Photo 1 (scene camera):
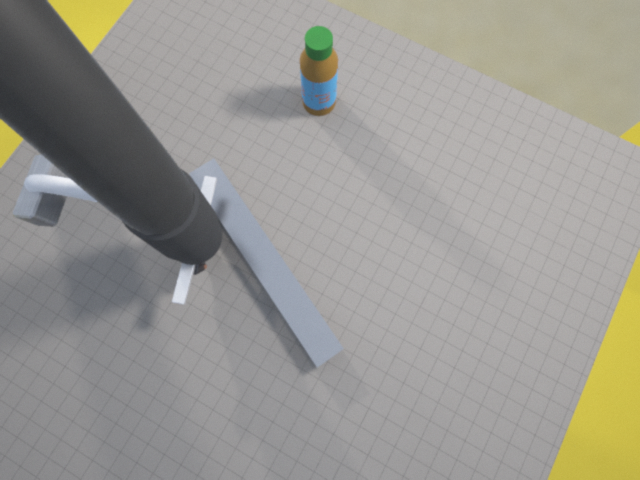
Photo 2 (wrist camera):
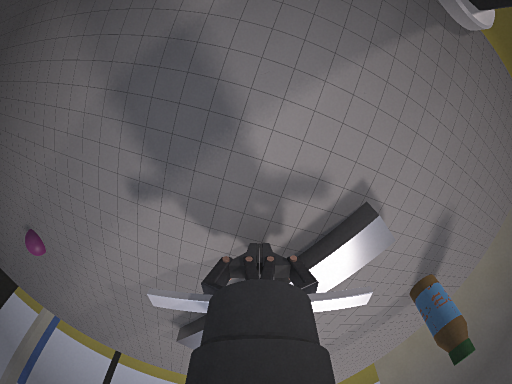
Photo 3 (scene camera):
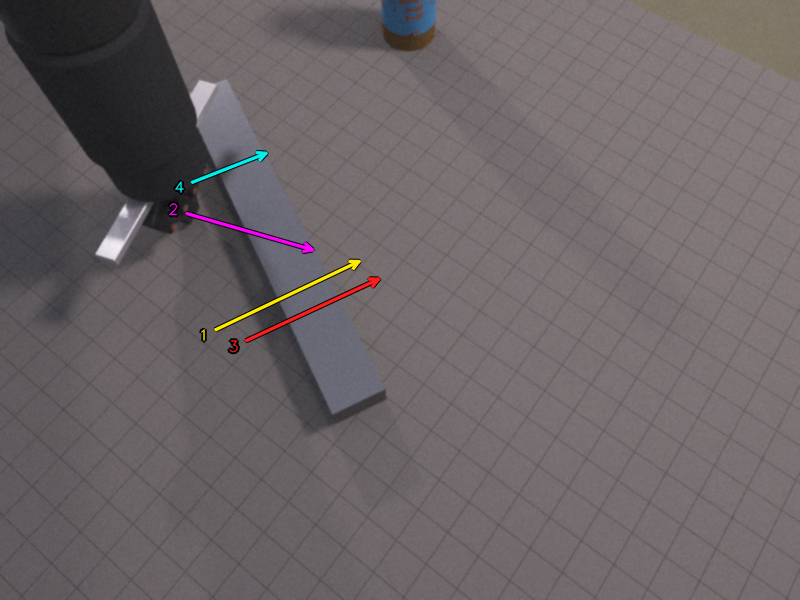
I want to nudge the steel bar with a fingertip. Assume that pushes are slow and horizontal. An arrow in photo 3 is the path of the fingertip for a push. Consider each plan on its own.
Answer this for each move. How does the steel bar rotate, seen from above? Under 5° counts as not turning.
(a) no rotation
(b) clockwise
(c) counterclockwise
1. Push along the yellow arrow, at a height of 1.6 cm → c
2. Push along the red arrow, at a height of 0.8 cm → c
